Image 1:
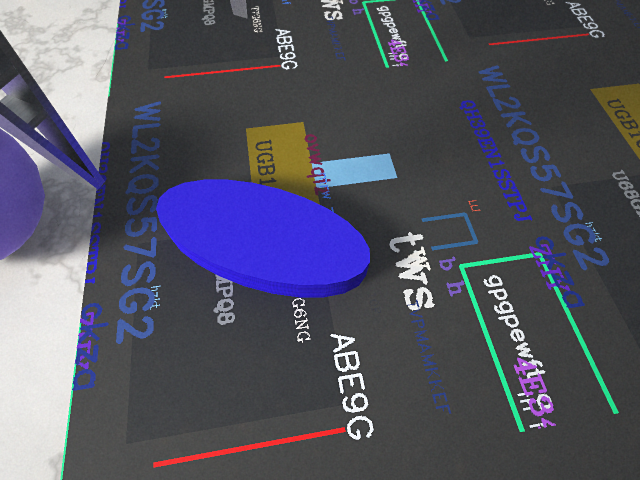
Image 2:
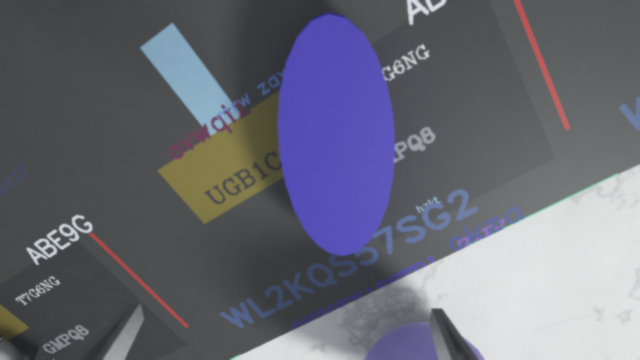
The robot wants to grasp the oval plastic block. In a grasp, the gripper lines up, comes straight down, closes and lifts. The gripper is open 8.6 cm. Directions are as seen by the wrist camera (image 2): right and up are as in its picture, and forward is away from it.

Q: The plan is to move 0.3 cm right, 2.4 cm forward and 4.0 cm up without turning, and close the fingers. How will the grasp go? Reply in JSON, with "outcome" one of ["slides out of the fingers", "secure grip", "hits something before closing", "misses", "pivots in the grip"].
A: {"outcome": "misses"}

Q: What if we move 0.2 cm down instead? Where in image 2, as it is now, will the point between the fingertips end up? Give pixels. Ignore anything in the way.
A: [285, 320]

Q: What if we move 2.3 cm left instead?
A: [208, 313]
